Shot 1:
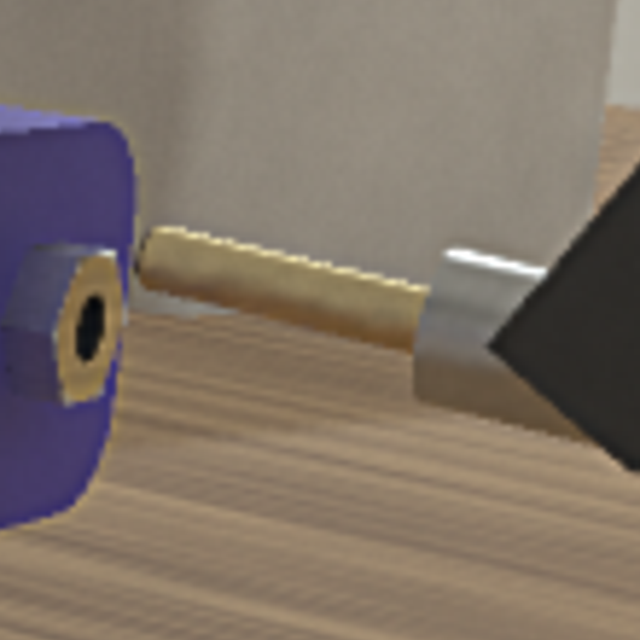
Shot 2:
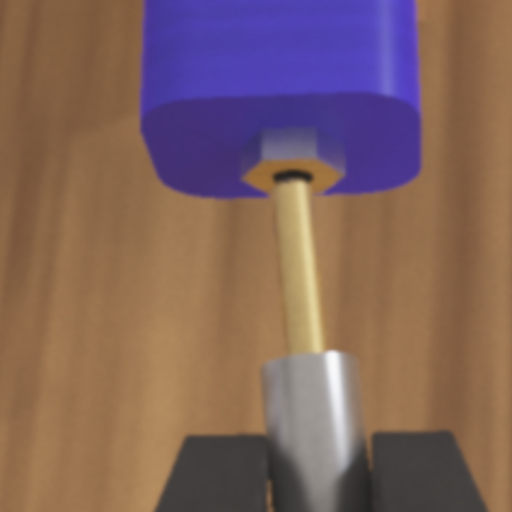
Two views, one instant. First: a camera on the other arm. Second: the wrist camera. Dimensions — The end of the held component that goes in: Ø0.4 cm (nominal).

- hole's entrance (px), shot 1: [89, 327]
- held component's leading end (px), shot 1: [143, 255]
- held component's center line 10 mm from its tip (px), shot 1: [304, 293]
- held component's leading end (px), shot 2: [290, 183]
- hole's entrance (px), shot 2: [292, 177]
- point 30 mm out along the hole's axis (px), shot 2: [295, 472]
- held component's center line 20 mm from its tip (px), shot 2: [310, 385]
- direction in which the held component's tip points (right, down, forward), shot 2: [-0.11, -0.93, 0.35]
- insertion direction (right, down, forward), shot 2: [-0.02, -0.91, 0.41]
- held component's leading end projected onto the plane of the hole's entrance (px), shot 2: [290, 157]
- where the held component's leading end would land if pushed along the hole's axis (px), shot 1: [99, 247]
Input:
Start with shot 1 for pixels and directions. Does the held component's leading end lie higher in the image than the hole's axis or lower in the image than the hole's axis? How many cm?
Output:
0.5 cm higher
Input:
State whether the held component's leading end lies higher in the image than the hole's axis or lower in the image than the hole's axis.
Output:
higher
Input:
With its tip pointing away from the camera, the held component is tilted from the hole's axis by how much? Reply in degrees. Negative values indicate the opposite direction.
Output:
-5
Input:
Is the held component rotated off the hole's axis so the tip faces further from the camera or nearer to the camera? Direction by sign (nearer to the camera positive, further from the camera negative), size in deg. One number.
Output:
5
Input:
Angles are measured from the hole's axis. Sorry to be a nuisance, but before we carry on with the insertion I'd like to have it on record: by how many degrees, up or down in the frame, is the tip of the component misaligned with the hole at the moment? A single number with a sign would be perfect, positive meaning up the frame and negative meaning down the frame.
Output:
+3°
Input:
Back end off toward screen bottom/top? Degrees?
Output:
Toward screen bottom, 3°
